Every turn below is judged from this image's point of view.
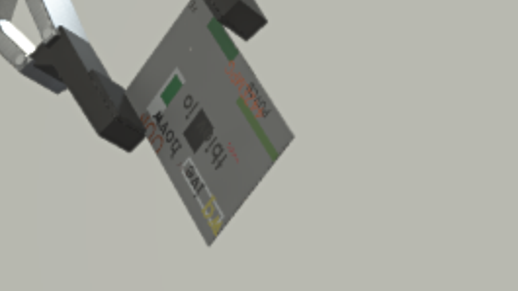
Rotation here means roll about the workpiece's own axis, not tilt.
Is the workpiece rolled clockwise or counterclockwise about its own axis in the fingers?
counterclockwise

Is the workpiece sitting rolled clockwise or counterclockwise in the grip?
counterclockwise
